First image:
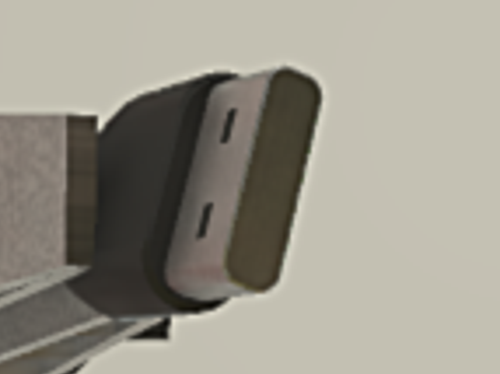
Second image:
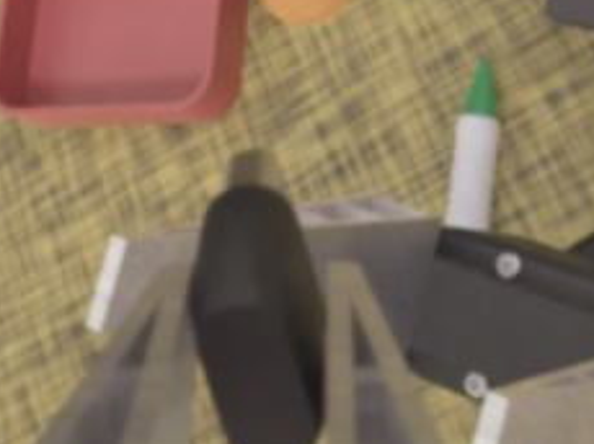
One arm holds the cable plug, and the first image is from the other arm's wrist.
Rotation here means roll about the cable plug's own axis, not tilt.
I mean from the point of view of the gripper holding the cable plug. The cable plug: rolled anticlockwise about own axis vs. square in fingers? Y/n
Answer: Yes
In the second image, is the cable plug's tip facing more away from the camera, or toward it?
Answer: Away
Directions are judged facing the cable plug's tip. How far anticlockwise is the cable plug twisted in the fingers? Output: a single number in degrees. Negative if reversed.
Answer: -15
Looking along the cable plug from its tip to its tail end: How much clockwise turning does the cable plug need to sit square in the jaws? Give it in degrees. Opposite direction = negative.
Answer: -15
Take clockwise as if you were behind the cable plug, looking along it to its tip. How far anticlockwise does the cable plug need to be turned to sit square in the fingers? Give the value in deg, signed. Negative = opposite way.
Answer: -15
